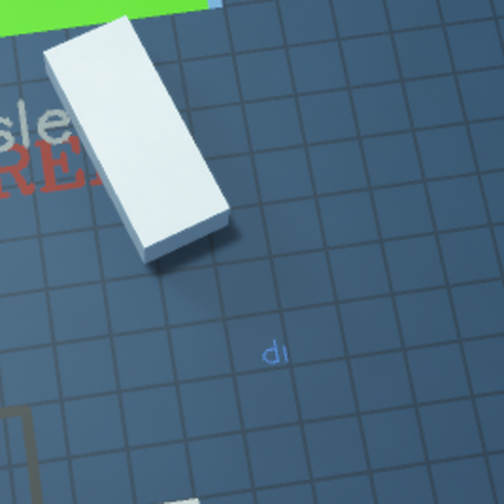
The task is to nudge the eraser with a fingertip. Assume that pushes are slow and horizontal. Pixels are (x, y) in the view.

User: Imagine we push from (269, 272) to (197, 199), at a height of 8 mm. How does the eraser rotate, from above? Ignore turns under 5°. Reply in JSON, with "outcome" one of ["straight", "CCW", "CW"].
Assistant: {"outcome": "straight"}
